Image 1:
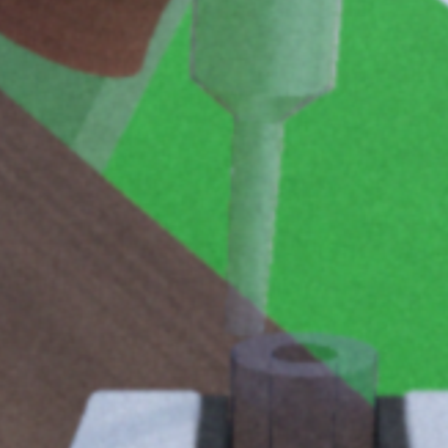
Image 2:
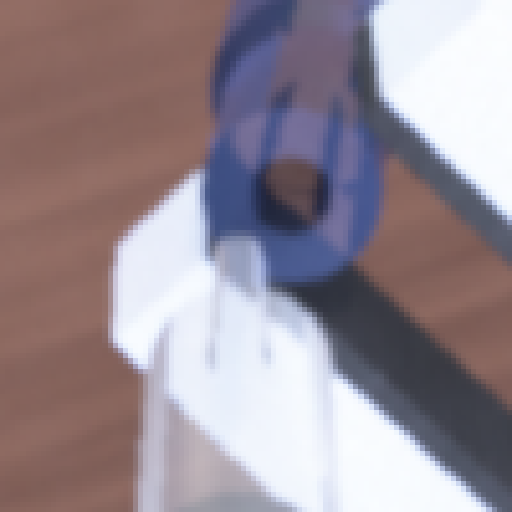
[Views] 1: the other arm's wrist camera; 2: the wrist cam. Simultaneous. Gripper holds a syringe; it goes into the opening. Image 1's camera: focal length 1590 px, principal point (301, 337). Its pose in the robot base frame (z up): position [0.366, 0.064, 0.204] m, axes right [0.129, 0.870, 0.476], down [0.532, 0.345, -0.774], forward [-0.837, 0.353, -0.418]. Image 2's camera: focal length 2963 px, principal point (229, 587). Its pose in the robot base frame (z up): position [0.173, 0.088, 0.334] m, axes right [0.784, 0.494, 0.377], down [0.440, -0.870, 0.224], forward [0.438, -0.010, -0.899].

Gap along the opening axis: 2.0 mm
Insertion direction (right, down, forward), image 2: [0.08, -0.44, 0.89]
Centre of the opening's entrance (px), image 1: (304, 353)
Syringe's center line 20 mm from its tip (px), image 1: (260, 95)
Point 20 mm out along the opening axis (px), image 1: (309, 117)
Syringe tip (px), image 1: (244, 329)
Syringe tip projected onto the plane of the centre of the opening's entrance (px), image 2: (240, 246)
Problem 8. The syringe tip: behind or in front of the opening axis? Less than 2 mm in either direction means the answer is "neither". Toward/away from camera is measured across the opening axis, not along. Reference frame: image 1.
neither
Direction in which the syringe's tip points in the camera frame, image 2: [0.00, -0.44, 0.90]
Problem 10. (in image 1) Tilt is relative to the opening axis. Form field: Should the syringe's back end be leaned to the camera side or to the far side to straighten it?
The back end should be leaned 3° to the far side.
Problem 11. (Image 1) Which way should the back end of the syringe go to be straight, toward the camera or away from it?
Away from the camera, by 3°.
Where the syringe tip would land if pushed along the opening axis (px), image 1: (243, 353)
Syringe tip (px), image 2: (238, 256)
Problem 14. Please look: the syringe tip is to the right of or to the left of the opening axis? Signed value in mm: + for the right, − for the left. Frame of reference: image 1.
-5.1
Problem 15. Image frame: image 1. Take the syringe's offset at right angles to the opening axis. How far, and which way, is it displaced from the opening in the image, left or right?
5.1 mm left
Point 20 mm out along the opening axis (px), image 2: (270, 298)
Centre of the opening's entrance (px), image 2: (290, 195)
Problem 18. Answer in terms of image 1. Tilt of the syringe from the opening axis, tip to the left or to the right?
Left
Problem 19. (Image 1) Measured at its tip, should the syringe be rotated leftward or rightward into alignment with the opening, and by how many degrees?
Rightward, 3°
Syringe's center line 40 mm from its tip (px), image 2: (240, 498)
